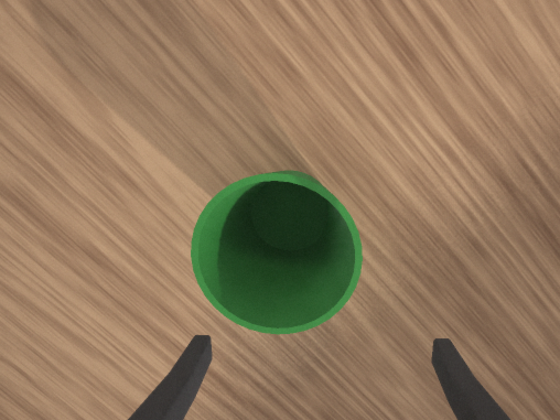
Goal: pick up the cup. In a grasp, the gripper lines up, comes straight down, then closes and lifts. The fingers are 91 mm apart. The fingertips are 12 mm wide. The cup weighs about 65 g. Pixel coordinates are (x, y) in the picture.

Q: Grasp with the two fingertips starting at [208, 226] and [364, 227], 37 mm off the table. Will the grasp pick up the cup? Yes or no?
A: Yes
